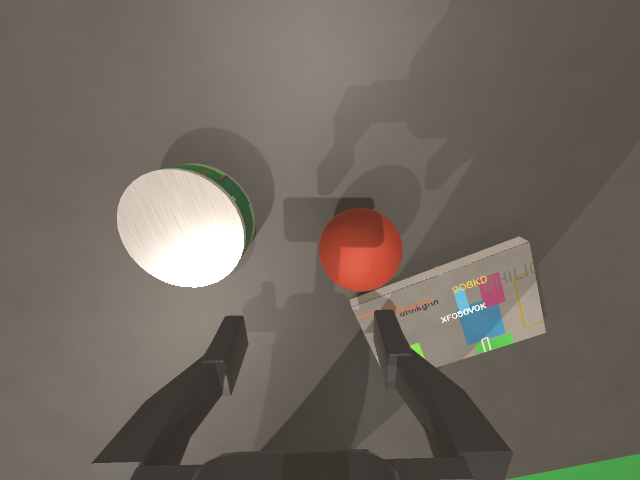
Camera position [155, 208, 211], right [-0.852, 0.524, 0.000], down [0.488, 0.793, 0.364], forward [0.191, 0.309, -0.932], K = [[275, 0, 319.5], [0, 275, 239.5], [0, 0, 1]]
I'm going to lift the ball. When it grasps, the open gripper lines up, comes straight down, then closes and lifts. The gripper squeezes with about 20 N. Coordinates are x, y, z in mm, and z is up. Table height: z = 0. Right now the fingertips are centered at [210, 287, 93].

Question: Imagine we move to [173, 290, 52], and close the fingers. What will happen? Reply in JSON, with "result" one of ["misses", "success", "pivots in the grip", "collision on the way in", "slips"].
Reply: {"result": "slips"}
